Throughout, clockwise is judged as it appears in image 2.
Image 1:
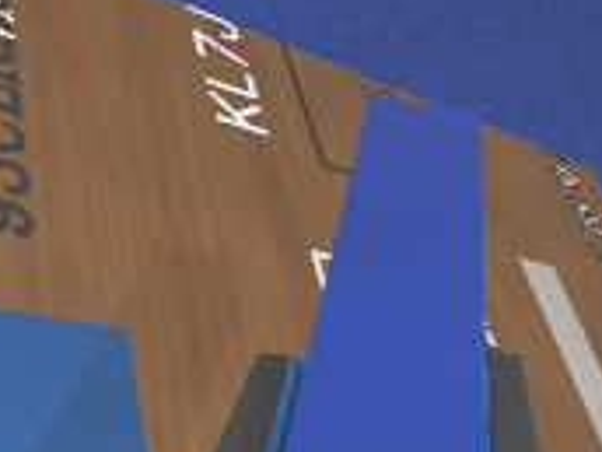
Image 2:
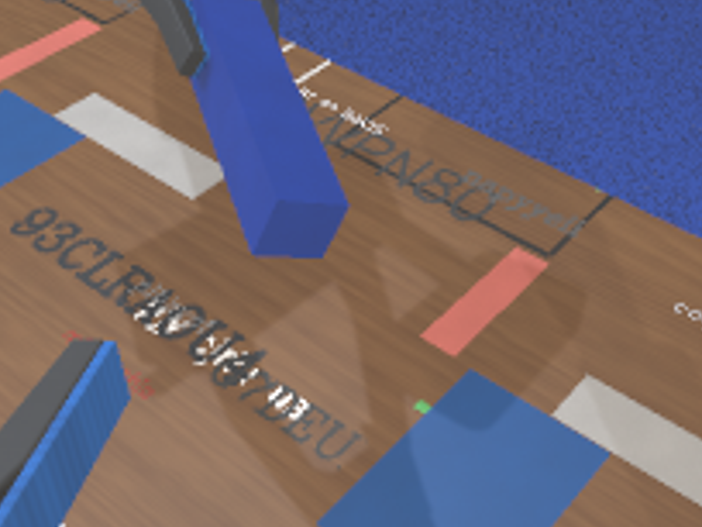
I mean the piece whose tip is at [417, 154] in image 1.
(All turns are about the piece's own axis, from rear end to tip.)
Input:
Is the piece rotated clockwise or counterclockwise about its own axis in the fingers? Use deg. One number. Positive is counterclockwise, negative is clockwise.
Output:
10
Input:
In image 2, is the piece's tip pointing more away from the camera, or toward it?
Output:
toward
